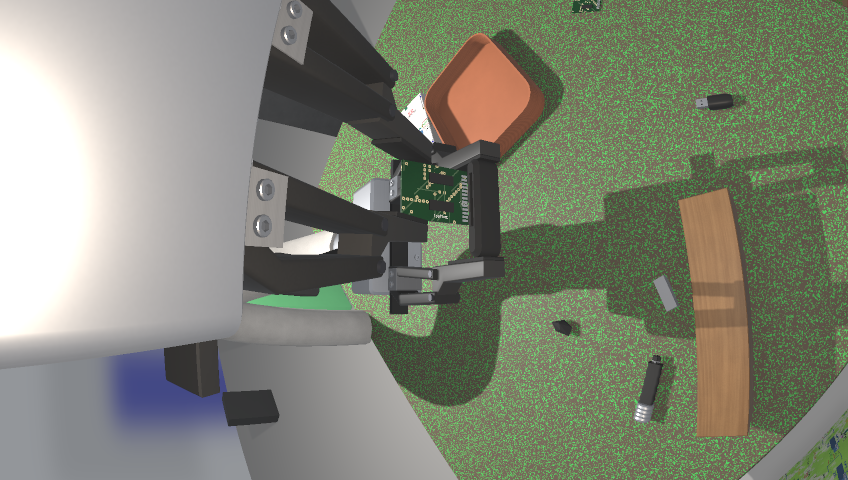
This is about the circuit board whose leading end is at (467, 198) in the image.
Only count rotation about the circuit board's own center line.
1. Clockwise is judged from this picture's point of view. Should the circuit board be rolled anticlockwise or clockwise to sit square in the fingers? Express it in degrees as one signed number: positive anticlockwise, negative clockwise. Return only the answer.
-6
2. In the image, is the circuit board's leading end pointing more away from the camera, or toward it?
away
